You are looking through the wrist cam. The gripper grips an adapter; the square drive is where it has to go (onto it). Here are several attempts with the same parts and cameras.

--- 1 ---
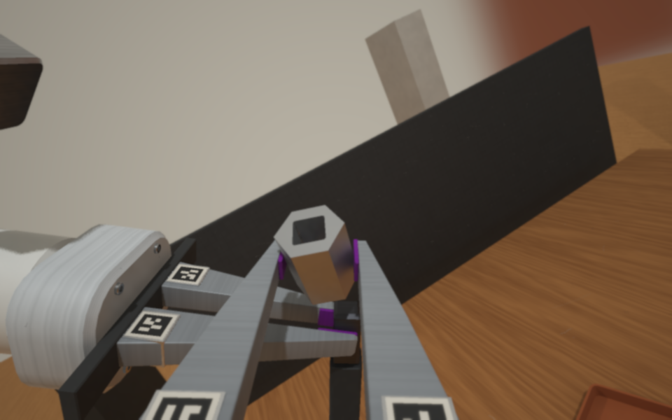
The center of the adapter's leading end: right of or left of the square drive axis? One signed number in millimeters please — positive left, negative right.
9

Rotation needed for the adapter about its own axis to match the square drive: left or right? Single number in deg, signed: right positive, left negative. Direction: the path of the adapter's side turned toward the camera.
-2.9

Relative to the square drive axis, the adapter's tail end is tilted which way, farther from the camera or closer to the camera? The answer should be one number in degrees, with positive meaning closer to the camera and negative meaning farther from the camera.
21.4

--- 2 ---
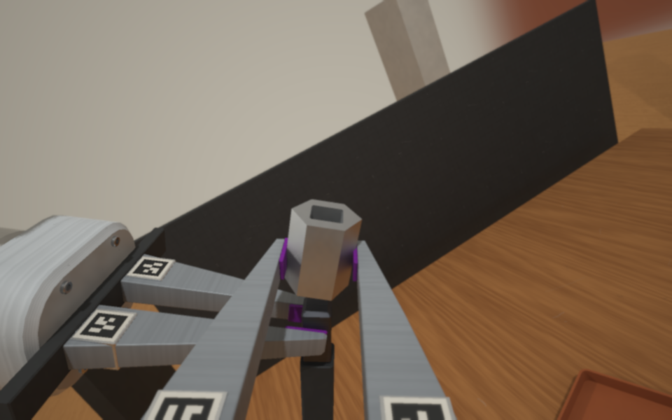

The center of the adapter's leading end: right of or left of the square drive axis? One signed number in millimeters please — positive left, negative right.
0

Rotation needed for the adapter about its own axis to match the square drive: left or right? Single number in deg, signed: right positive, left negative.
0.0

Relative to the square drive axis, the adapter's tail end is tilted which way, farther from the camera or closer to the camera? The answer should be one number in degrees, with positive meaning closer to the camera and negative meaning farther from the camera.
-0.8
